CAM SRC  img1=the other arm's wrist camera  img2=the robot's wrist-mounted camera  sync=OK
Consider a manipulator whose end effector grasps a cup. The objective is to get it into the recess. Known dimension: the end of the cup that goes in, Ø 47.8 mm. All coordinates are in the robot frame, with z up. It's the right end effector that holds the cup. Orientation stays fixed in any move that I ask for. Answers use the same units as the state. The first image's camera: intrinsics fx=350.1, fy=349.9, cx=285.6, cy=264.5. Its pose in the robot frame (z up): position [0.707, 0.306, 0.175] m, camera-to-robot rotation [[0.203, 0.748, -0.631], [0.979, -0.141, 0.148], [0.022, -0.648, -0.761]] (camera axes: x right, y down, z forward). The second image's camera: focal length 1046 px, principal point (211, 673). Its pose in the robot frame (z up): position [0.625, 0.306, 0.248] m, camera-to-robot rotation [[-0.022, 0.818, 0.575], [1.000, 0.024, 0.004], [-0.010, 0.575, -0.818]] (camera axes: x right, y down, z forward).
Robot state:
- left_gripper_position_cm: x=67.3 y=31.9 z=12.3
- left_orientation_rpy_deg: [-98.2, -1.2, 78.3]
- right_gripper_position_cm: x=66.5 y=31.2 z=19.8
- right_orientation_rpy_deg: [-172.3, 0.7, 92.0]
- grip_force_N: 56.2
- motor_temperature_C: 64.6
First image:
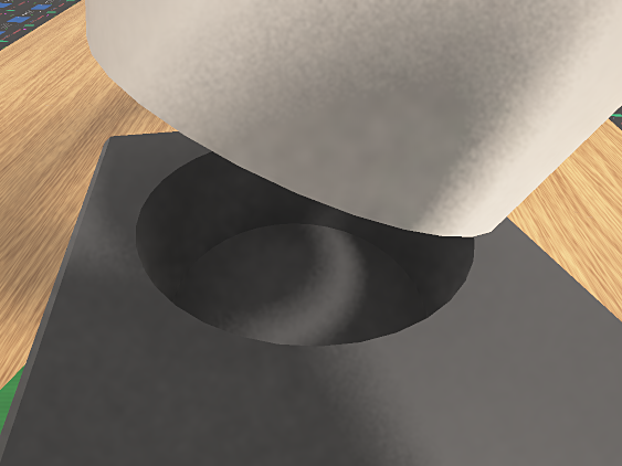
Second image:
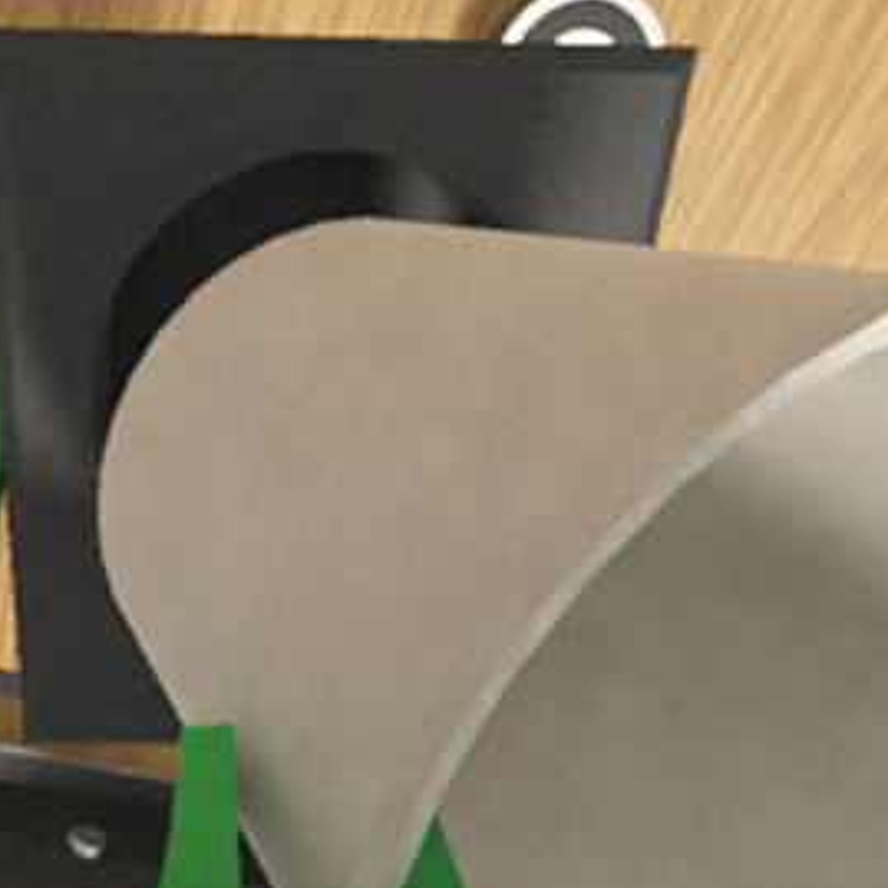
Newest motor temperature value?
64.6 C
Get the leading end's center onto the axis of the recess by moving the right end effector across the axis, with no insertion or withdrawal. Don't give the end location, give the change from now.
x=-0.3 y=0.0 z=0.0
